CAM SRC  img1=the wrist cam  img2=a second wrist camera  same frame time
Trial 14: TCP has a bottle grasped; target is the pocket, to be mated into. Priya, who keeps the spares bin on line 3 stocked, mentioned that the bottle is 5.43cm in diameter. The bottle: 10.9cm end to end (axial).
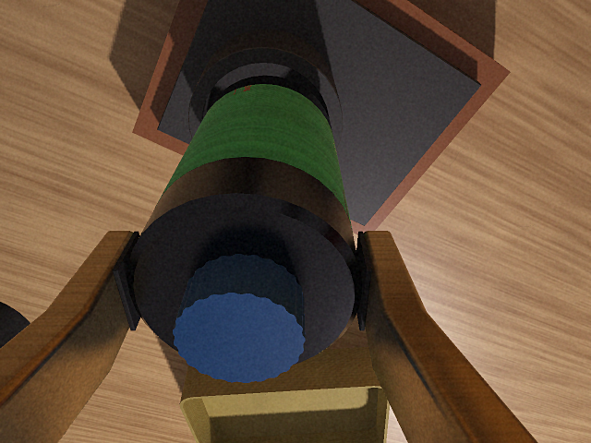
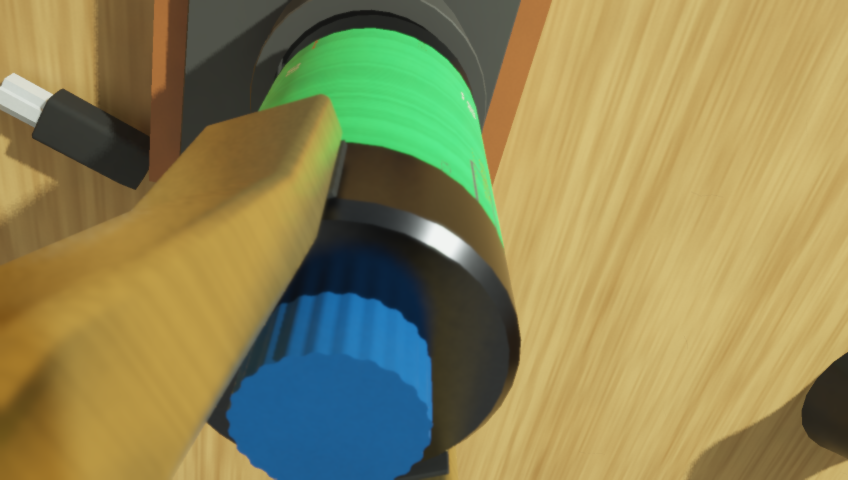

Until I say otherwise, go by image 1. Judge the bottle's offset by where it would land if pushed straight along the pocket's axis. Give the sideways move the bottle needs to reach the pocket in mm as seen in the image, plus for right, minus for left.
-1.3 mm
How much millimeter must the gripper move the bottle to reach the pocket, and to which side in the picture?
1.3 mm to the left
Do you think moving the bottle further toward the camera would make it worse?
No
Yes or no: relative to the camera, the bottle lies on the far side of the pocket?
Yes
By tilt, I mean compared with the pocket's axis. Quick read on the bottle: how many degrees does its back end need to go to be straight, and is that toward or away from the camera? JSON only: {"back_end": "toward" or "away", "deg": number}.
{"back_end": "away", "deg": 4}
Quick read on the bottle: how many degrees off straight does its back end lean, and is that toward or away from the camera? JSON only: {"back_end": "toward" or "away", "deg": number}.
{"back_end": "toward", "deg": 4}
